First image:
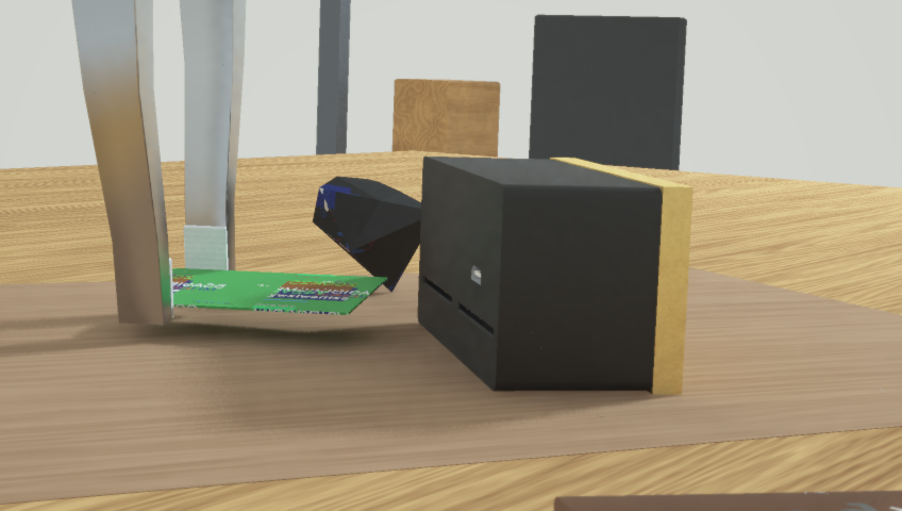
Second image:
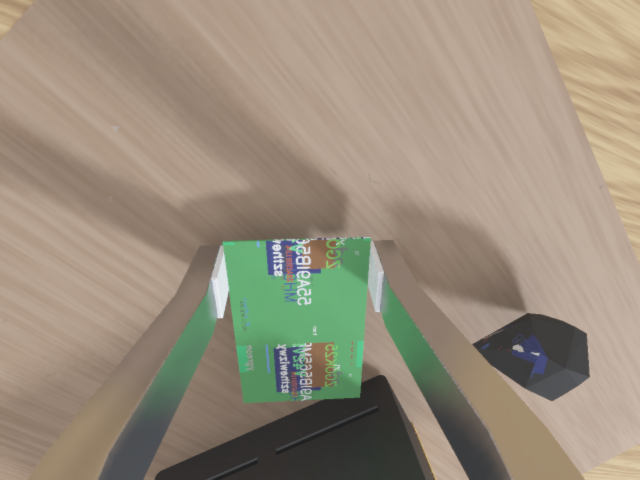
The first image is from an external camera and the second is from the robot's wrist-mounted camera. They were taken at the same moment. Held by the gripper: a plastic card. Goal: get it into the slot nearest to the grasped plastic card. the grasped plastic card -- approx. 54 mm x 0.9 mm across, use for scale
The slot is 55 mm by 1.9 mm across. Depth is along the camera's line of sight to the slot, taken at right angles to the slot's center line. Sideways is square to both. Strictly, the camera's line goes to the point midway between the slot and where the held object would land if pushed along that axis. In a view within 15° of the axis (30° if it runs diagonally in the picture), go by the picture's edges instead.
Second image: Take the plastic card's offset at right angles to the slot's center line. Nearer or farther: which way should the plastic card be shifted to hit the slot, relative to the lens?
Nearer
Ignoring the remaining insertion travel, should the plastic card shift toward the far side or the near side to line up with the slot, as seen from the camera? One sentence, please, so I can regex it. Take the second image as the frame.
It should shift toward the near side.
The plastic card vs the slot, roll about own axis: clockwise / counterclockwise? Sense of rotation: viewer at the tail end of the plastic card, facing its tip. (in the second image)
Clockwise
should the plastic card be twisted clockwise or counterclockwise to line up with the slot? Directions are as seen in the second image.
counterclockwise
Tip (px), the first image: (369, 295)
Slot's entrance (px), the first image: (436, 289)
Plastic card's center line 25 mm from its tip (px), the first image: (303, 292)
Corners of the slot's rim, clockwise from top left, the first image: (423, 277), (451, 298), (451, 303), (423, 282)
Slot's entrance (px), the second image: (326, 430)
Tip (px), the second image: (302, 399)
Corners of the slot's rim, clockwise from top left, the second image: (277, 449), (375, 407), (376, 410), (277, 453)
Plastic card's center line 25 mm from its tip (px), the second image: (301, 360)
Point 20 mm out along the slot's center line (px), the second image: (309, 408)
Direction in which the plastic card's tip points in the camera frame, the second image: [0.00, 0.87, 0.49]
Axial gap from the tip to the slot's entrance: 25.2 mm
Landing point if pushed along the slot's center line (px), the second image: (323, 427)
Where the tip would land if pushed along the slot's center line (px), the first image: (437, 296)
